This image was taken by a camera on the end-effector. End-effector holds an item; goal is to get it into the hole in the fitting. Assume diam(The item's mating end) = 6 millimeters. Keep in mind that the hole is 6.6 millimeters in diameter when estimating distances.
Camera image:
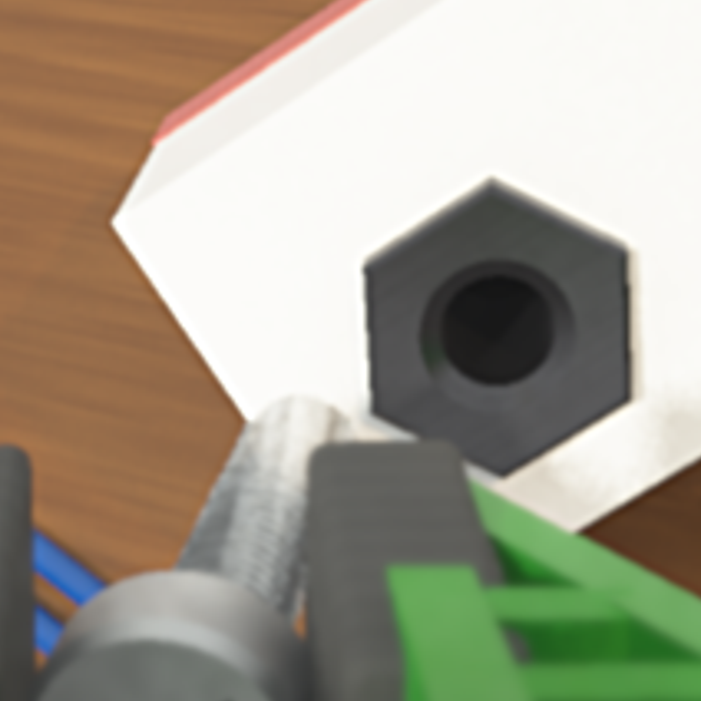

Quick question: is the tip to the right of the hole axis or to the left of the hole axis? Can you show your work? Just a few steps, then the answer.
Tip at [302, 447], hole at [497, 336]
Gap along the axis ≈ 22.2 mm
Pushed straight in, it lands at [324, 338]
Its miss has a component of 173.0 px to the left
Scale that way ≈ 17.64 px/mm
Offset = 173.0 / 17.64 = 9.8 mm
Answer: Left
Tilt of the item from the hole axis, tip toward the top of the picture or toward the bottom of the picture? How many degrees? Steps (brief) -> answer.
Tip at [302, 447]
30 mm back along its center line: [197, 677]
If it were straight, that would be at [260, 654]
The difference has a component of 26.4 px toward the bottom of the picture
At about 23.06 px/mm, that's 26.4 / 23.06 = 1.1 mm
Its tail end leans asin(1.1 / 30) = 2° that way, so its tip points toward the top of the picture
Answer: 2 degrees up
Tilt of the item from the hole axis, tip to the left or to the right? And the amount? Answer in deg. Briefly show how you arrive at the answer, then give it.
Tip at [302, 447]
30 mm back along its center line: [197, 677]
If it were straight, that would be at [260, 654]
The difference has a component of 63.4 px to the left
At about 24.6 px/mm, that's 63.4 / 24.6 = 2.6 mm
Its tail end leans asin(2.6 / 30) = 5° that way, so its tip points to the right
Answer: 5 degrees right
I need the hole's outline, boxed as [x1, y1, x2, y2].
[439, 279, 555, 392]
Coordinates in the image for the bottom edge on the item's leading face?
[301, 501]
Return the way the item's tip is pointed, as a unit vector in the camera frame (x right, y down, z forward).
[0.21, -0.38, 0.90]
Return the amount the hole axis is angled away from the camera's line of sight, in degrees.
14
